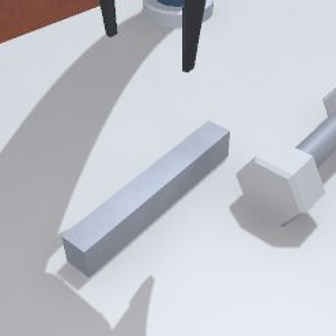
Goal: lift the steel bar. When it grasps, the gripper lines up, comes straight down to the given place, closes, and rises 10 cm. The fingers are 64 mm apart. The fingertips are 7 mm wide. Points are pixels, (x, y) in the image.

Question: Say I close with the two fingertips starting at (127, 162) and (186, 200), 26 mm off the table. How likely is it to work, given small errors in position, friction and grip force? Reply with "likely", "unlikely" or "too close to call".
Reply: too close to call
